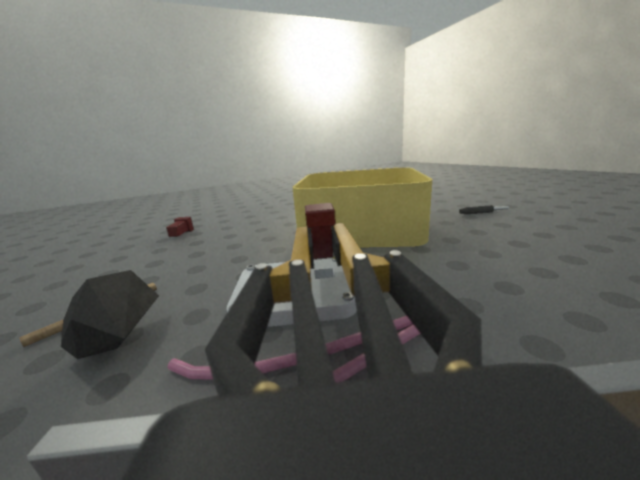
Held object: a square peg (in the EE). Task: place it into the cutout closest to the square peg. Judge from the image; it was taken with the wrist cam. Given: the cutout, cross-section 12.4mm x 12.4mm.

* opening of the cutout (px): (324, 273)
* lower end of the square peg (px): (322, 255)
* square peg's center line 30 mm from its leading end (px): (319, 209)
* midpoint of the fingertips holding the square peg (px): (320, 235)
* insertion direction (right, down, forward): [0.08, 0.94, 0.33]
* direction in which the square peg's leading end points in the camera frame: [0.08, 0.94, 0.33]
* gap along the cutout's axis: 12.7 mm
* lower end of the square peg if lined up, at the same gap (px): (322, 255)
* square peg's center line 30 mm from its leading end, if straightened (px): (319, 209)
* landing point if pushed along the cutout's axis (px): (324, 273)
